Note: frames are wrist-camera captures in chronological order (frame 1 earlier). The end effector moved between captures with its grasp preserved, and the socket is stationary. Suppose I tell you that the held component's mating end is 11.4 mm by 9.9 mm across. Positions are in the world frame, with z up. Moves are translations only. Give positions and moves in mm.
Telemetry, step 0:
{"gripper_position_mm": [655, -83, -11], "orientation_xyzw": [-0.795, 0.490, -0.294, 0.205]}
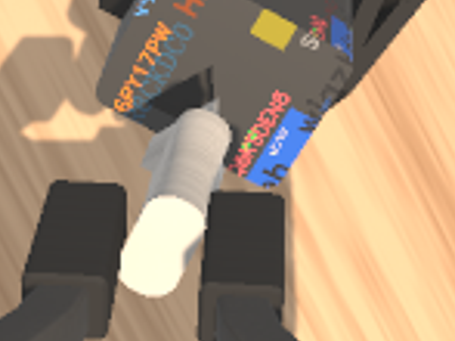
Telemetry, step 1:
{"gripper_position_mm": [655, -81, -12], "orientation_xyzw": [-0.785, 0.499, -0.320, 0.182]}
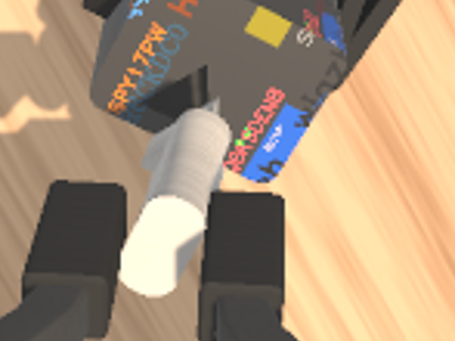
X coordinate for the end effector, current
655 mm

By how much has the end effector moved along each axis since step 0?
[0, 2, -1]

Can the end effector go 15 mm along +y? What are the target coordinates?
[655, -66, -12]

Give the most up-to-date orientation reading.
[-0.785, 0.499, -0.320, 0.182]
